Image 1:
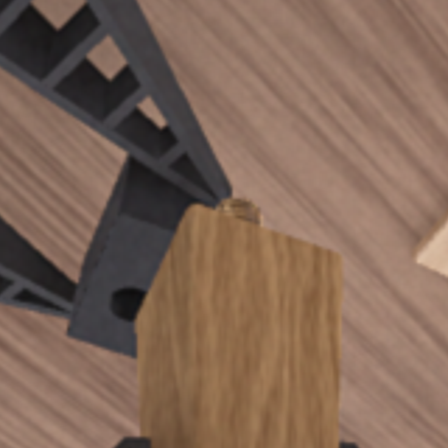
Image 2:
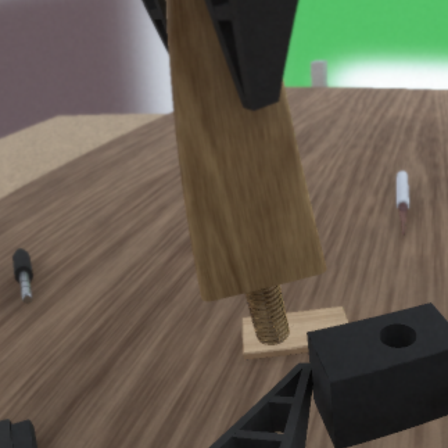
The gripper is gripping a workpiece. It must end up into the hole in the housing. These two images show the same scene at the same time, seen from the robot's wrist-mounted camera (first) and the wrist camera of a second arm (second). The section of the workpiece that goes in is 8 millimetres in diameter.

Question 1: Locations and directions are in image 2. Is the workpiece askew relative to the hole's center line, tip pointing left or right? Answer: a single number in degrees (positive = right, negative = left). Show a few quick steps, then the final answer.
Tip at (273, 334)
50 mm back along its center line: (230, 120)
If it were straight, that would be at (250, 116)
The difference has a component of 18.9 px left
At about 5.37 px/mm, that's 18.9 / 5.37 = 3.5 mm
Its back end leans asin(3.5 / 50) = 4° that way, so its tip points right
Final answer: 4

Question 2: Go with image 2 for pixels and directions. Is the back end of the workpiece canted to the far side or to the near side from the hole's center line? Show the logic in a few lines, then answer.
Tip at (273, 334)
50 mm back along its center line: (230, 120)
If it were straight, that would be at (250, 116)
The difference has a component of 2.6 px to the near side
At about 1.67 px/mm, that's 2.6 / 1.67 = 1.6 mm
Its back end leans asin(1.6 / 50) = 2° that way, so its tip points to the far side
Final answer: near side
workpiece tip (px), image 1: (237, 215)
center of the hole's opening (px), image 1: (131, 304)
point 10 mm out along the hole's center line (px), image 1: (125, 342)
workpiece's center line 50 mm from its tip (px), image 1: (237, 426)
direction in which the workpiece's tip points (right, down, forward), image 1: [0.00, -0.39, 0.92]
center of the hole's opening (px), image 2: (397, 335)
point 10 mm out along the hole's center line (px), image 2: (399, 300)
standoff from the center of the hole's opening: 0.4 mm
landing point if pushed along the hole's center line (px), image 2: (273, 335)
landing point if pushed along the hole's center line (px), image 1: (237, 214)

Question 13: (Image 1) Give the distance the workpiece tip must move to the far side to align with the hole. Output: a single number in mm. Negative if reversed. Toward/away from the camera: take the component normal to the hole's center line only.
22.8

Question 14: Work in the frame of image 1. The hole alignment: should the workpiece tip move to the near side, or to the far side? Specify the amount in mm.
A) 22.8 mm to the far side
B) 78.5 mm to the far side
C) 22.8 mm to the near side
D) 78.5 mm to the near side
A
